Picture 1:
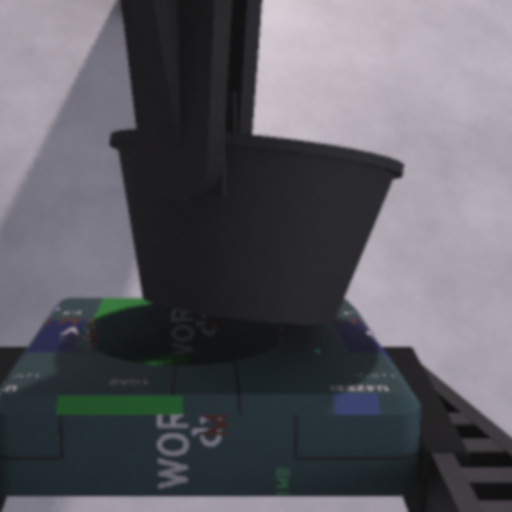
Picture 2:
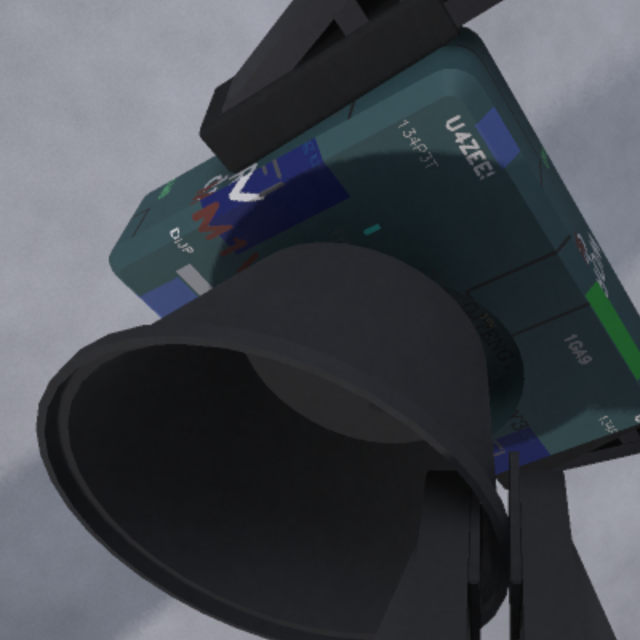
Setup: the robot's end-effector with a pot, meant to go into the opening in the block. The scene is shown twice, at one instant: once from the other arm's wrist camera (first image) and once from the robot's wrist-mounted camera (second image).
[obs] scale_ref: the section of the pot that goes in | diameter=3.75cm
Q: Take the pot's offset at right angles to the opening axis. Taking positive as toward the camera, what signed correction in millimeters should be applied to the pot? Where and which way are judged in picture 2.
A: -8.9 mm

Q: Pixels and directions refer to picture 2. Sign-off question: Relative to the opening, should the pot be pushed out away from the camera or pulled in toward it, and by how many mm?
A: Out away from the camera, 8.9 mm

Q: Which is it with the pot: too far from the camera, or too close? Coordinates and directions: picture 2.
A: Too close to the camera, 8.9 mm.

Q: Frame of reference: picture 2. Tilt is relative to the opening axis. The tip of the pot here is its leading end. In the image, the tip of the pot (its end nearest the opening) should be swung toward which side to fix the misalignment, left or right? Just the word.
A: left

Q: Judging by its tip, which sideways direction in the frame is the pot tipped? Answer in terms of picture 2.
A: Right

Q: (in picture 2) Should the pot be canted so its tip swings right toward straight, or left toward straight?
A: Left

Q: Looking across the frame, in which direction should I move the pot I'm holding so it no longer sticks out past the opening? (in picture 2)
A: To the right.
